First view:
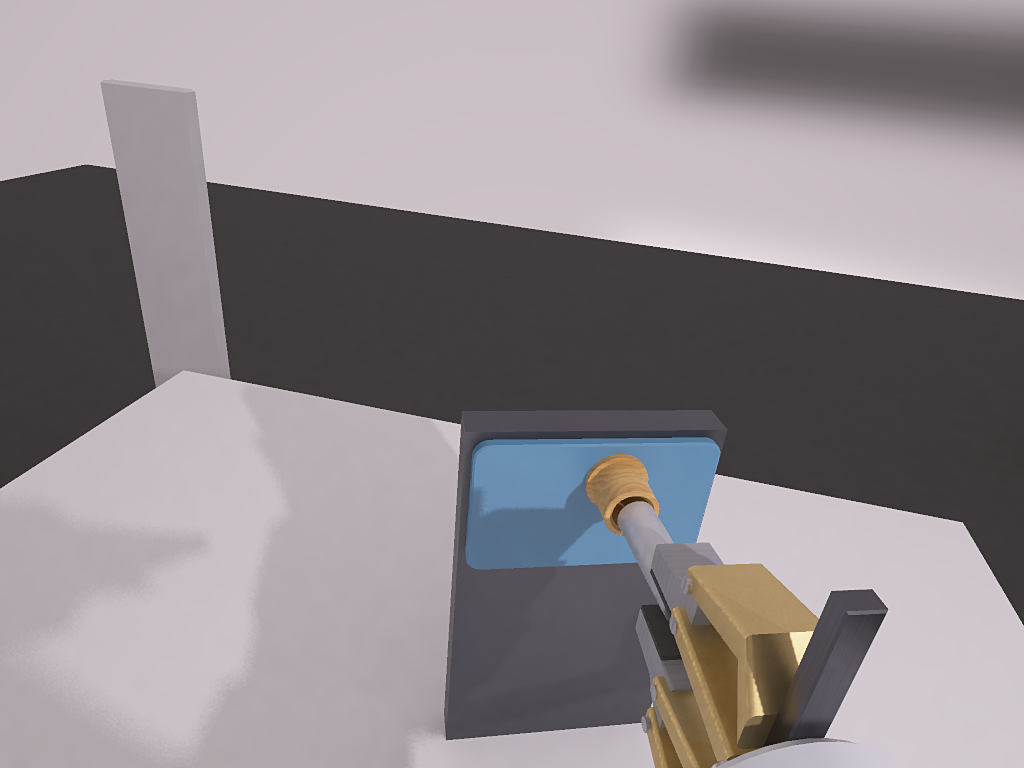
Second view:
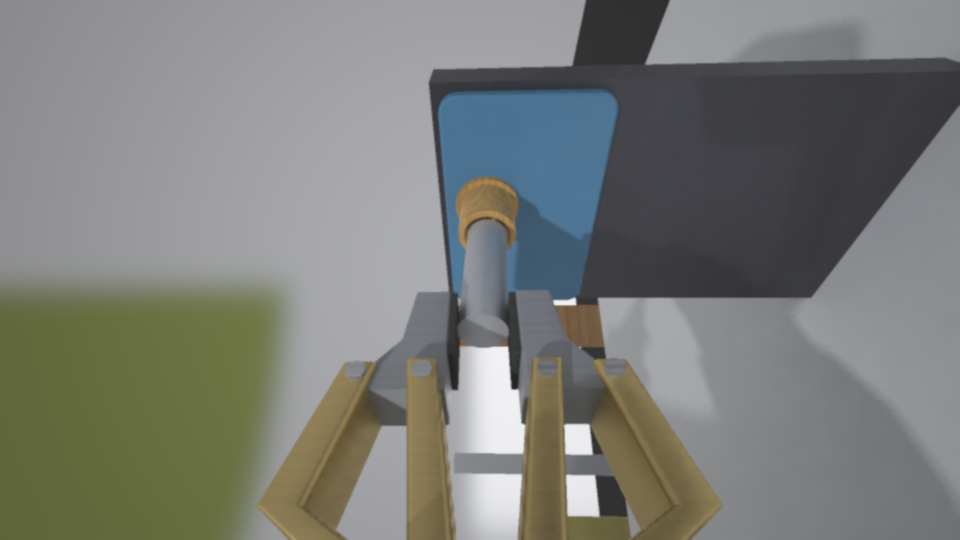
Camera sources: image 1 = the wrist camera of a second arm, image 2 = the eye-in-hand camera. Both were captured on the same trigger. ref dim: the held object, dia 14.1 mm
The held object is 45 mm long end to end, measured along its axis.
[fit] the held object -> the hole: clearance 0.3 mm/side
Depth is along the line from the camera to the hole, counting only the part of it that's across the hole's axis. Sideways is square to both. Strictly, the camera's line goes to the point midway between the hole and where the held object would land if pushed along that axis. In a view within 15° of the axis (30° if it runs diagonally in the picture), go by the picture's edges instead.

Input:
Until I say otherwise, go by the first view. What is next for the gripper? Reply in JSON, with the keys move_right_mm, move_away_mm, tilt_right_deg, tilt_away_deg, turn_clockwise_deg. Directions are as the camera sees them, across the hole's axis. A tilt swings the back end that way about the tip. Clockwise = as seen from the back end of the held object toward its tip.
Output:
{"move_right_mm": -0.8, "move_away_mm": -0.5, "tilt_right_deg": -2, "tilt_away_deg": 1, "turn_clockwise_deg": 0}
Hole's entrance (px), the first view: (632, 514)
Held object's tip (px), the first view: (635, 516)
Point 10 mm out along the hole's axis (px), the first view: (640, 532)
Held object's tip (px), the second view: (487, 235)
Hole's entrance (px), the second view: (487, 235)
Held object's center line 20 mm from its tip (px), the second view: (485, 272)
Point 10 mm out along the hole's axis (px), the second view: (487, 253)
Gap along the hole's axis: 1.4 mm
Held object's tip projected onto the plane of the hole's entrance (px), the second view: (487, 233)
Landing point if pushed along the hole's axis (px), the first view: (634, 514)
